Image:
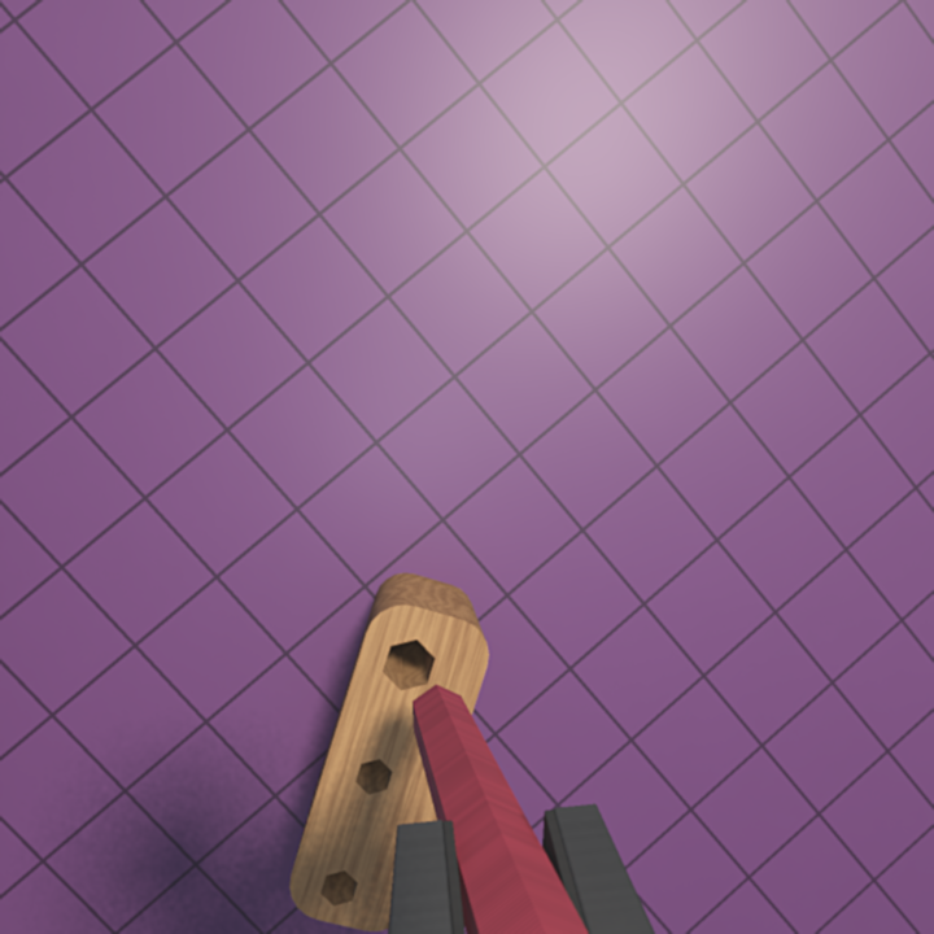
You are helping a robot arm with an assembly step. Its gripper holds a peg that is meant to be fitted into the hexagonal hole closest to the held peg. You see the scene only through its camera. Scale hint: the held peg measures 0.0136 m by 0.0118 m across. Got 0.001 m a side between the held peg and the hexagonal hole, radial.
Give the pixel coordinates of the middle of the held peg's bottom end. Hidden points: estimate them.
(437, 712)

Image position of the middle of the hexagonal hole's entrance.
(409, 664)

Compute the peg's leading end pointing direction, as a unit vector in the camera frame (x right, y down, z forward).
[-0.18, 0.04, 0.98]

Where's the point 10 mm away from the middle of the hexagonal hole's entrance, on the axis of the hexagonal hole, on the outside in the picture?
(408, 677)

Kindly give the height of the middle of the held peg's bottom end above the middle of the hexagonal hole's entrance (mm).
34.5 mm

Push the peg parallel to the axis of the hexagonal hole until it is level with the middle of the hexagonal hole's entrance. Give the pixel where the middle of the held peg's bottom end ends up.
(432, 662)

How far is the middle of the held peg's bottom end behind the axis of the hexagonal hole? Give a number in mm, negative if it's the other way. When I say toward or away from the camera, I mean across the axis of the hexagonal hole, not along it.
-0.2

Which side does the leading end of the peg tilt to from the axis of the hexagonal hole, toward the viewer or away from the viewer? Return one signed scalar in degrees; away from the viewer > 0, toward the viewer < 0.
+4

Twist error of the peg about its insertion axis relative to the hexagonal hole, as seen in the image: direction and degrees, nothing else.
counterclockwise 20°

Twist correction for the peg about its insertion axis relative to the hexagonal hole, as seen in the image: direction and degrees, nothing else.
clockwise 20°

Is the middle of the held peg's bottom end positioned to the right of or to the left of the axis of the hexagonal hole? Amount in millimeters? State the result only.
Right, 6.9 mm

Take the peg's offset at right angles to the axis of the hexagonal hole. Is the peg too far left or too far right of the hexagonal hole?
right
